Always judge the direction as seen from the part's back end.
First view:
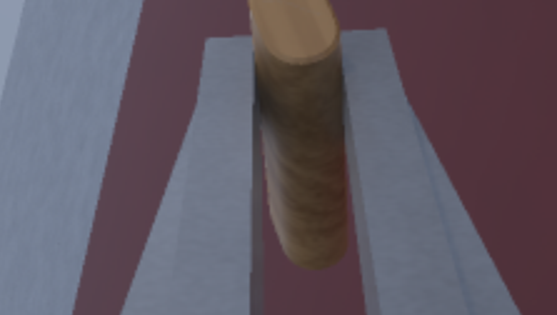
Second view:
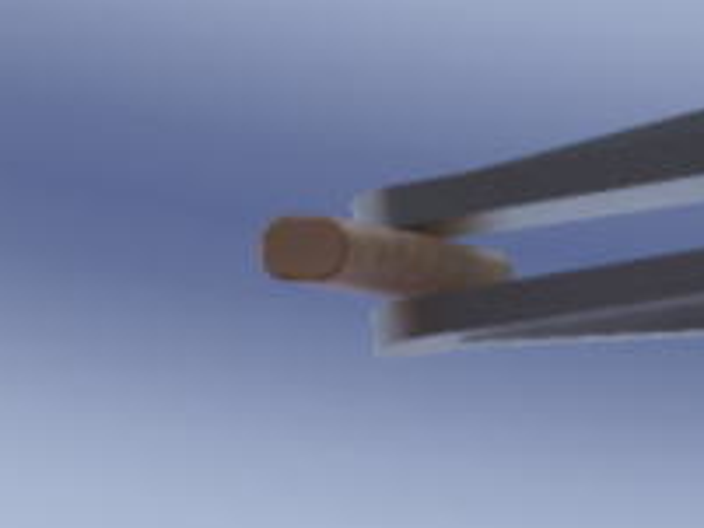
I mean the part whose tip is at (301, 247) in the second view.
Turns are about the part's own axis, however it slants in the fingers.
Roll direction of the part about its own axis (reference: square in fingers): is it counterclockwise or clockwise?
counterclockwise
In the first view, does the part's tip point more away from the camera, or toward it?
away
